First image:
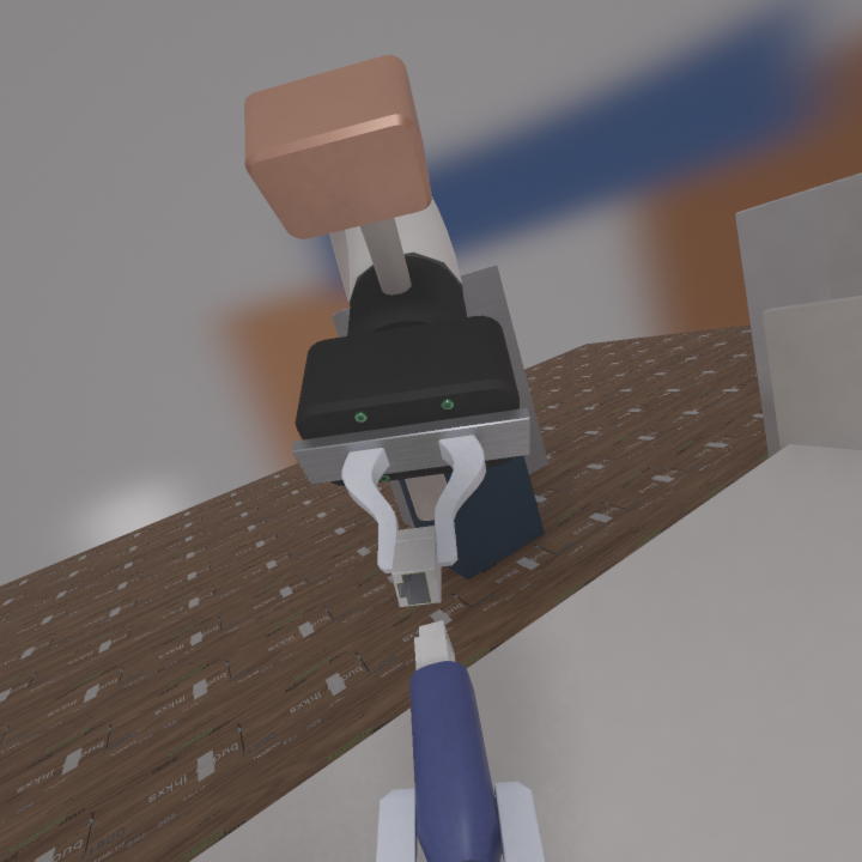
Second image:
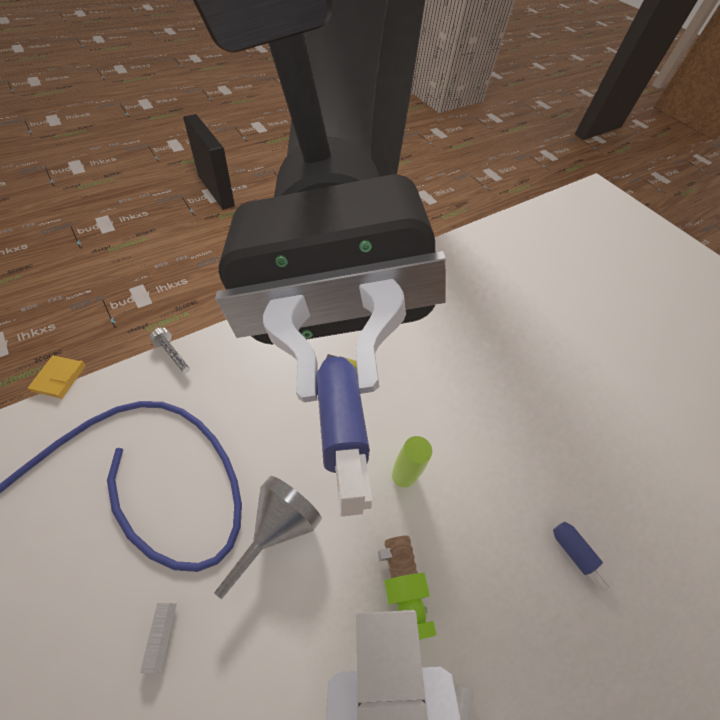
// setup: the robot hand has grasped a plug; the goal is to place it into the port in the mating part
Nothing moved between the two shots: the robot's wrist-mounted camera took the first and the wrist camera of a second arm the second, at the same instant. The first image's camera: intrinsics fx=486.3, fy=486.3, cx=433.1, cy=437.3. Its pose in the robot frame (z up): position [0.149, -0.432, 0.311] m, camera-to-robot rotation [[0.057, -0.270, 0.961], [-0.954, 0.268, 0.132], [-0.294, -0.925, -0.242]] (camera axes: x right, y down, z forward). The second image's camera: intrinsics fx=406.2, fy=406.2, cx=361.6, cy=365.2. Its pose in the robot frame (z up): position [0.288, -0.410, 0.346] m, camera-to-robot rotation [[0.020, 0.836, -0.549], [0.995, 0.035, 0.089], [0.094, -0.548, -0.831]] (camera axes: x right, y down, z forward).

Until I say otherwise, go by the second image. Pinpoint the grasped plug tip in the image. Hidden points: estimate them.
[352, 507]
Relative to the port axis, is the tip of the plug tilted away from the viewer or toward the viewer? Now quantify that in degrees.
0 degrees
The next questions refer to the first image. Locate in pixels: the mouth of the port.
[416, 588]
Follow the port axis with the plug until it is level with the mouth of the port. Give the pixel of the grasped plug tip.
[436, 573]
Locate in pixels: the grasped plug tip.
[436, 638]
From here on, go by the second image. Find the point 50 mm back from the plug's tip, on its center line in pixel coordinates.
[335, 373]
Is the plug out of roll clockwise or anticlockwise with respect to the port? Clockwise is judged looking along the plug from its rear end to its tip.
Anticlockwise
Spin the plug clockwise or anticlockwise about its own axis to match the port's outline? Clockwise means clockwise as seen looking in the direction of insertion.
Clockwise
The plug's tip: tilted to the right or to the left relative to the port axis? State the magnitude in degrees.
Right, 6 degrees
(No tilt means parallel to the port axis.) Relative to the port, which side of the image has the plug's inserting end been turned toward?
Right
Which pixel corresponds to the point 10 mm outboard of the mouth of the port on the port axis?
[383, 573]
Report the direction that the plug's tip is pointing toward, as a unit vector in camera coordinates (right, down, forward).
[0.14, 0.73, -0.67]
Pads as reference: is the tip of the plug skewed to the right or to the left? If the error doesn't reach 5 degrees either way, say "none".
none
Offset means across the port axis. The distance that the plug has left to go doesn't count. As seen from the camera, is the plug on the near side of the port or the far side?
near
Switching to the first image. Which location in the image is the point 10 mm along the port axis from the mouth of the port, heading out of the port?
[415, 611]
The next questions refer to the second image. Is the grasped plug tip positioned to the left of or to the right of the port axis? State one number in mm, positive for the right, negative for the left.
-7.5
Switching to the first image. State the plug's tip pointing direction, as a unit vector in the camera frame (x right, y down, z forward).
[-0.09, -0.39, 0.92]
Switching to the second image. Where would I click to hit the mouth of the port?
[386, 618]
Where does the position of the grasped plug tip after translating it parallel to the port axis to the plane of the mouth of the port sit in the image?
[354, 614]
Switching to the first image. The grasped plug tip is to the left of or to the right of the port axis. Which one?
Right
